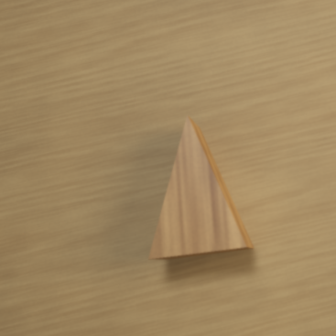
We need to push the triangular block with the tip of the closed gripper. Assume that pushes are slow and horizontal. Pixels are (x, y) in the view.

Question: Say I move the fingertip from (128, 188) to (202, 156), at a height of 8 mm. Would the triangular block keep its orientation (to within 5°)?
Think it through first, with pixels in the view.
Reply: In the view, it goes mostly right.
The center of mass is at (200, 208).
The push's line passes above the center of mass.
Pushing right, above the center of mass, turns it clockwise.
Answer: No
